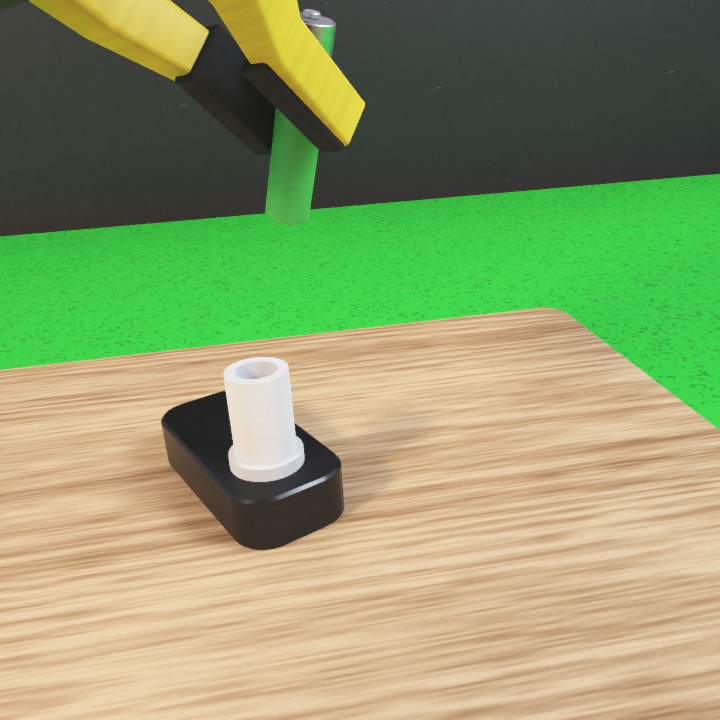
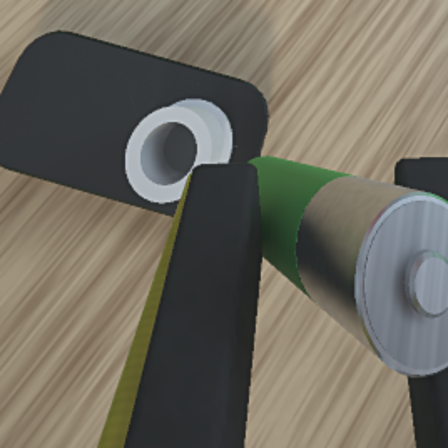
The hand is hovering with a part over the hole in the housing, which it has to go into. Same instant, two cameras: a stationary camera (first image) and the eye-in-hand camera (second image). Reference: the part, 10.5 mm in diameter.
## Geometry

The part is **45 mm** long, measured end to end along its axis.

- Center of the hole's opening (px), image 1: (256, 370)
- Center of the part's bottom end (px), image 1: (286, 215)
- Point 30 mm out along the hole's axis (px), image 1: (243, 269)
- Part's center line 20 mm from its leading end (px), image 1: (297, 133)
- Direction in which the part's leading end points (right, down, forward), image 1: [-0.17, 0.81, 0.56]
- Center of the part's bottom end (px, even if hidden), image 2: (262, 198)
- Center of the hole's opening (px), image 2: (168, 152)
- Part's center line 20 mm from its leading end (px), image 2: (310, 222)
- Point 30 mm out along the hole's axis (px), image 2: (134, 165)
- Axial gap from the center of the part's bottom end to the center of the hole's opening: 48 mm
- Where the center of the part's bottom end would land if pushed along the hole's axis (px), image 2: (270, 165)
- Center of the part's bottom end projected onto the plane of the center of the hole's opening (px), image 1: (304, 393)

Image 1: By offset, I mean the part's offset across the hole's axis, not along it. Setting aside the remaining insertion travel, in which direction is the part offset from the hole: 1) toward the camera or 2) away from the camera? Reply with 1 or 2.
1

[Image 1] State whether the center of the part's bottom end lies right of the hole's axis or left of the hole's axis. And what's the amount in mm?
12 mm right

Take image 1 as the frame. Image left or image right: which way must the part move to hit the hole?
Image left

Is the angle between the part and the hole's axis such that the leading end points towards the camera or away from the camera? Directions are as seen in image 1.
Away

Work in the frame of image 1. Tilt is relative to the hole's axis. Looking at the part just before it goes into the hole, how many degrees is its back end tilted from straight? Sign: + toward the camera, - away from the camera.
+13°

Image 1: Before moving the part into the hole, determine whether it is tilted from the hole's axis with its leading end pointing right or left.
Left

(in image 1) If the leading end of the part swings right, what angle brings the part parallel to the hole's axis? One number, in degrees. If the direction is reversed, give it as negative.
11
